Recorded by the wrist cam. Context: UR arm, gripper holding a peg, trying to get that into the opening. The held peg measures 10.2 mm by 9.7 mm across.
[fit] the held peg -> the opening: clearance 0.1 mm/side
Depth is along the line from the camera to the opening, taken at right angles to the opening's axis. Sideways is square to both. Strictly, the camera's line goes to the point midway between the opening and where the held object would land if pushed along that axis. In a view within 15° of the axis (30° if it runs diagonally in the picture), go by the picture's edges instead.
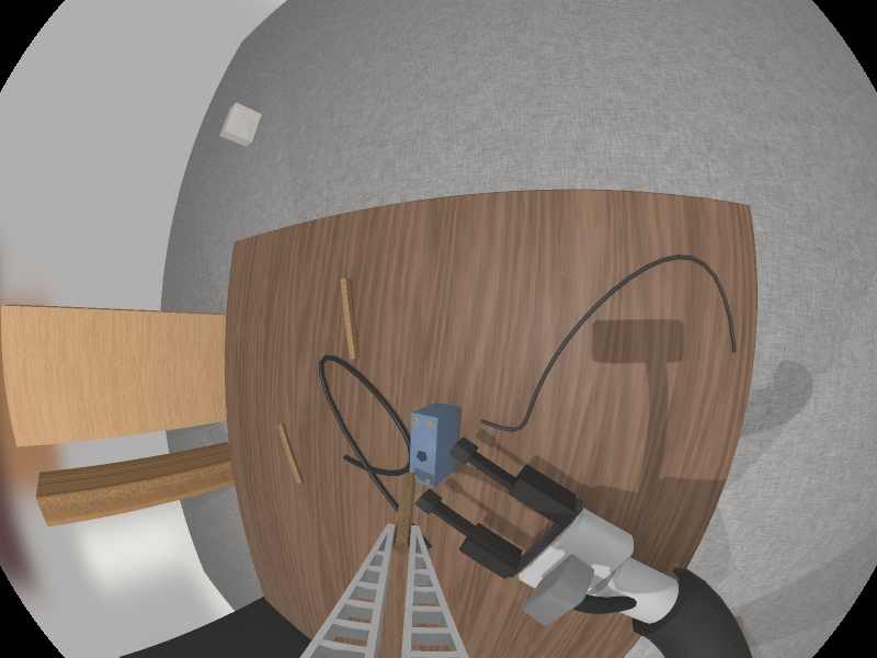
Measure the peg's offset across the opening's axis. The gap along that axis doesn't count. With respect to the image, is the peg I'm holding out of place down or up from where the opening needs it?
down

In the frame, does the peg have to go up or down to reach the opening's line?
It has to go up in the frame.

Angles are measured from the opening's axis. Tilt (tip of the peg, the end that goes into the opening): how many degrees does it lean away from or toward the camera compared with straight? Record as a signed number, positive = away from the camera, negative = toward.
22°

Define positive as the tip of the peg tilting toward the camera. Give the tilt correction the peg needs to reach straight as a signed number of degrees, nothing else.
22

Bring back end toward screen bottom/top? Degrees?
Toward screen top, 20°

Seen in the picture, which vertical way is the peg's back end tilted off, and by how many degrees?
Down, 20°

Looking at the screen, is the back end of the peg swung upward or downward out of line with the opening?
downward

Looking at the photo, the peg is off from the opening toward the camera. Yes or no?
No

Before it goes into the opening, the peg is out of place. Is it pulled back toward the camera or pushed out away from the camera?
Pushed out
